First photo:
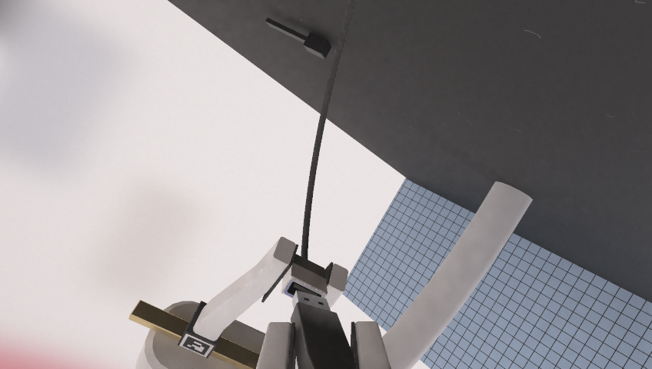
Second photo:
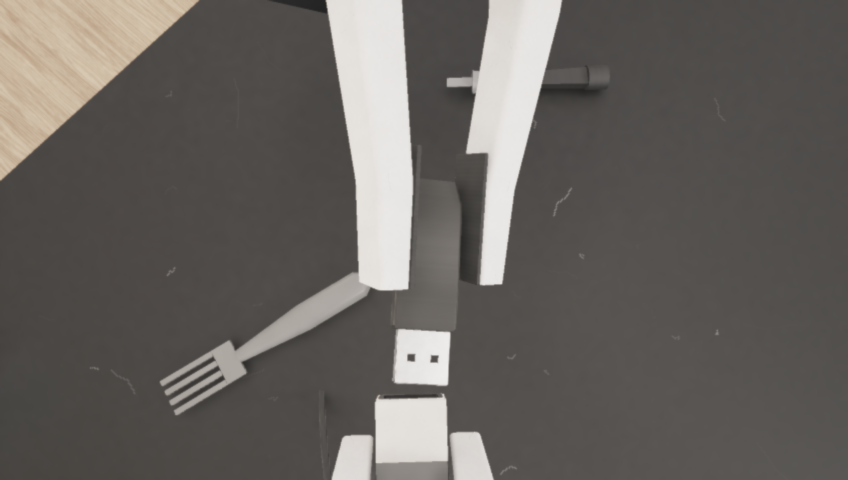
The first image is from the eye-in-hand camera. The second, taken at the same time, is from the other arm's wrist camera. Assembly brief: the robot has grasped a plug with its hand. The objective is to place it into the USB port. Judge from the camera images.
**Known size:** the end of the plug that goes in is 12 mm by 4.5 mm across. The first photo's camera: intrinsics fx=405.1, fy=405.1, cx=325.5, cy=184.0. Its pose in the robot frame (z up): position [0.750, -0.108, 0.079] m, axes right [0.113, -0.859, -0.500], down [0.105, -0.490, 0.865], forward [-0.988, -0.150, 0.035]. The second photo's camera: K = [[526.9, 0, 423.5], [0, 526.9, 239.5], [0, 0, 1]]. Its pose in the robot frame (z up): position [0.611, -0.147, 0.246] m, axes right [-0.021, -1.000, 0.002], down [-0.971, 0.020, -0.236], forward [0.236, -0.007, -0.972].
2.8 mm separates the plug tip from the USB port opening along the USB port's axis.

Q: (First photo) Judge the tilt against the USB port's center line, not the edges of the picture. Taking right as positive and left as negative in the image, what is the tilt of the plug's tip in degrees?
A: -6°

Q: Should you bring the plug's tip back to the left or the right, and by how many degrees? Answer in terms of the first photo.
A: The right, 6°

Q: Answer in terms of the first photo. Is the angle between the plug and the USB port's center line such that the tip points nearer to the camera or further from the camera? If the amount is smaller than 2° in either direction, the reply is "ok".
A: ok

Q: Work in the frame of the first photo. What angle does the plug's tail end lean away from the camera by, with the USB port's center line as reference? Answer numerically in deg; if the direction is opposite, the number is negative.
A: -1

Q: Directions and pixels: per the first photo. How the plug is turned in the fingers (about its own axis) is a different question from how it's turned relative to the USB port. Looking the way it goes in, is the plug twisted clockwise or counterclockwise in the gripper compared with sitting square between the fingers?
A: It's twisted clockwise in the gripper.

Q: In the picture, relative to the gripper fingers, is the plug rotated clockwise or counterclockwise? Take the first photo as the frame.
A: It's rotated clockwise.

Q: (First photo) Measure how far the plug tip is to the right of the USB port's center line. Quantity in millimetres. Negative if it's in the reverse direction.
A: 2

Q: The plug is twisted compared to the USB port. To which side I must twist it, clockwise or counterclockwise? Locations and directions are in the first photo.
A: Clockwise

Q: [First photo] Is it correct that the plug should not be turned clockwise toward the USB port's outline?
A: No

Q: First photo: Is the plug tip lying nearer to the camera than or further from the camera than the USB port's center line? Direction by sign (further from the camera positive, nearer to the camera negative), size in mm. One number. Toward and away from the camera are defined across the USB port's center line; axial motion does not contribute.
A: 1
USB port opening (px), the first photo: (304, 293)
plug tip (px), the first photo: (309, 299)
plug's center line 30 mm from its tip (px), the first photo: (322, 346)
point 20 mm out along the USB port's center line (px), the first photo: (304, 322)
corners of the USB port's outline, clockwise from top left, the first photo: (292, 281), (322, 295), (315, 306), (286, 291)
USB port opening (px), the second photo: (410, 396)
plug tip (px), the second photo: (419, 383)
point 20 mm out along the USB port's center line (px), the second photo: (409, 307)
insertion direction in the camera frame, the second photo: [0.02, 0.99, -0.13]
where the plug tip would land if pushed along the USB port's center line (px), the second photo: (420, 396)
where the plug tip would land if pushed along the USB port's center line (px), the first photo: (309, 296)
